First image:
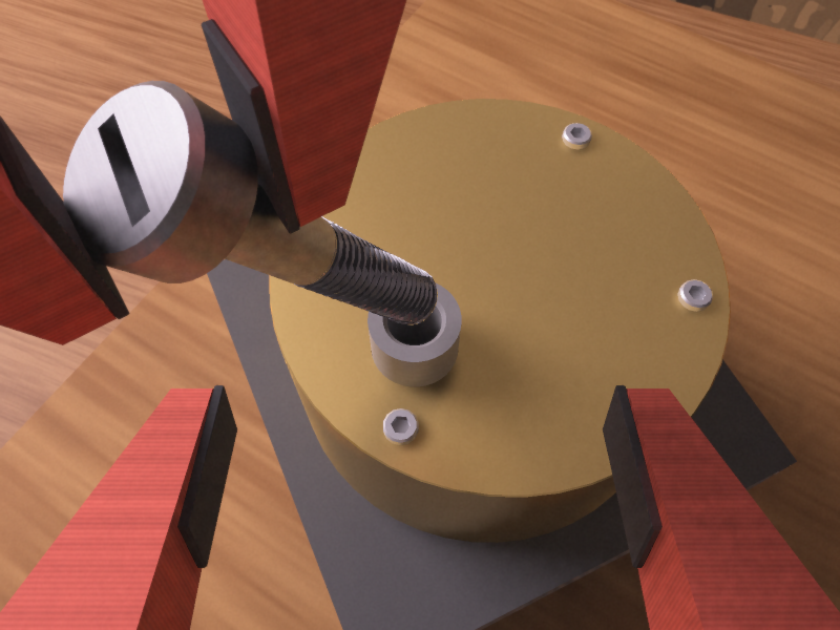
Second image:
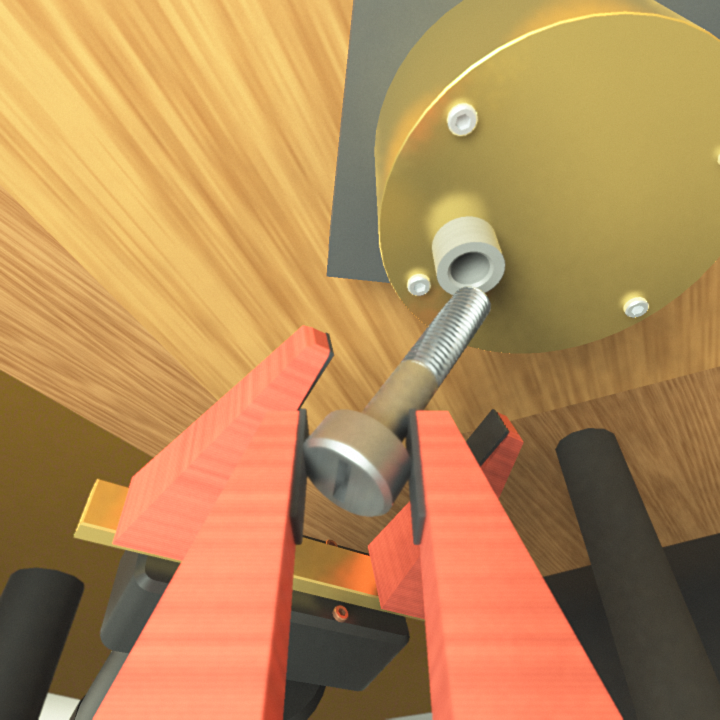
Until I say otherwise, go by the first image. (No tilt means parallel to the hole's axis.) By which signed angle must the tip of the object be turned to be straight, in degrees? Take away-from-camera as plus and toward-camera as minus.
-15°

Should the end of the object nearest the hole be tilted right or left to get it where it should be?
left

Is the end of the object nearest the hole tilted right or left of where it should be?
right

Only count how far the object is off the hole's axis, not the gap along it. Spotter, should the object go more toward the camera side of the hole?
No
